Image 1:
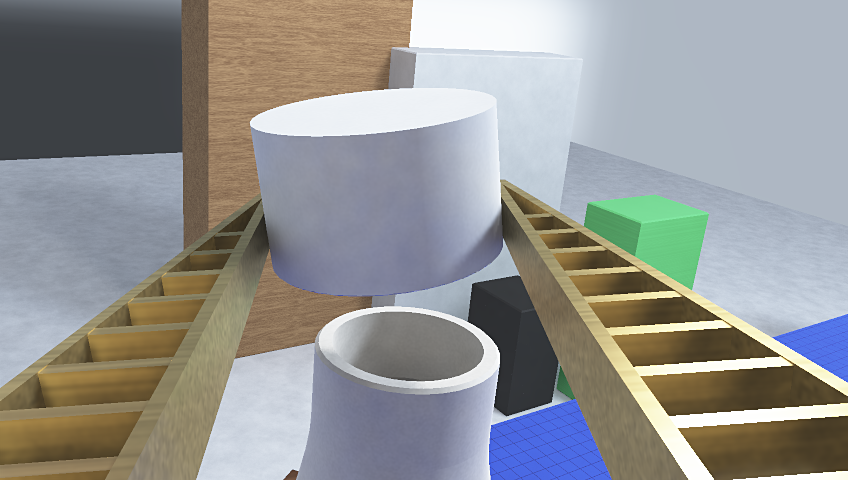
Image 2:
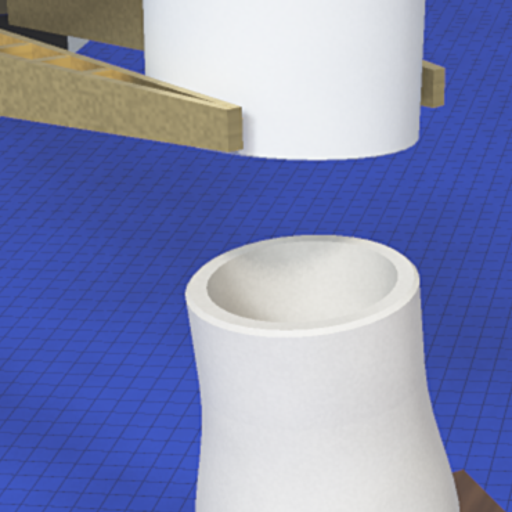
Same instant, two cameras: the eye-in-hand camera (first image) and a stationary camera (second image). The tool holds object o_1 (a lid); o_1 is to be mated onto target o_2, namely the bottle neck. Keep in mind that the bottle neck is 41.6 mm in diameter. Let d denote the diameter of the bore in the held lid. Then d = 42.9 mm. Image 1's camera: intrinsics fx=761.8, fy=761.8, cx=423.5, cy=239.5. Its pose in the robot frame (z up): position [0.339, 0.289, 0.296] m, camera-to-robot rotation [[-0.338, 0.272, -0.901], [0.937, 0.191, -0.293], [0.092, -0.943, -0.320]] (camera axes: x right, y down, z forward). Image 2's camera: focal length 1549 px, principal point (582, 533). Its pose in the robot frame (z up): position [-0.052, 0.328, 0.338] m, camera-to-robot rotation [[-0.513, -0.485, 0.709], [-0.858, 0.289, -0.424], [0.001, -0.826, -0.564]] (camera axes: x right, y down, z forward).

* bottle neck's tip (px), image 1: (408, 343)
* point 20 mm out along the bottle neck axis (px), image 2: (291, 173)
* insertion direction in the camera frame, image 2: [0.00, 0.83, 0.56]
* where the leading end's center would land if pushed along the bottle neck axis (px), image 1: (379, 357)
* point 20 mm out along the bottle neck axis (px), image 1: (416, 259)
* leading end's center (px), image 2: (284, 128)
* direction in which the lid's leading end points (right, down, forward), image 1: [0.08, 0.94, 0.34]
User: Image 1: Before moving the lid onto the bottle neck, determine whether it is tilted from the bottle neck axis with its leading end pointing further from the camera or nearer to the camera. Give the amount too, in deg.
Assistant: further, 1°
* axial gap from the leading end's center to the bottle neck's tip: 0.024 m
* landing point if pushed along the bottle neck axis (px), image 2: (299, 257)
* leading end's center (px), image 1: (388, 249)
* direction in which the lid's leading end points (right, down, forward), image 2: [-0.09, 0.89, 0.44]
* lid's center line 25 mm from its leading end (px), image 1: (375, 128)
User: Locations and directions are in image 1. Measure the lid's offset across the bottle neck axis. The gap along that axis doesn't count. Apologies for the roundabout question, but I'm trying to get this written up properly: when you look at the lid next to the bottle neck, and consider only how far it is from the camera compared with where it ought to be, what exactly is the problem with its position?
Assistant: It's too close to the camera
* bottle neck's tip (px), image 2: (302, 279)
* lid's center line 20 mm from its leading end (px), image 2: (286, 9)
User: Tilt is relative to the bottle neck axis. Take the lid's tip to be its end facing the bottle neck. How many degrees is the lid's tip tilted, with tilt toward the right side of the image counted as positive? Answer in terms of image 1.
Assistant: 10°
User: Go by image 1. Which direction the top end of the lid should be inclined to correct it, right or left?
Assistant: It should be inclined to the right.
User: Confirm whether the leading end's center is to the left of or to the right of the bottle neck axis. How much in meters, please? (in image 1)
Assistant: left, 0.006 m
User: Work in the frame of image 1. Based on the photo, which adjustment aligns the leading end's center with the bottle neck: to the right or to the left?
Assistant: right
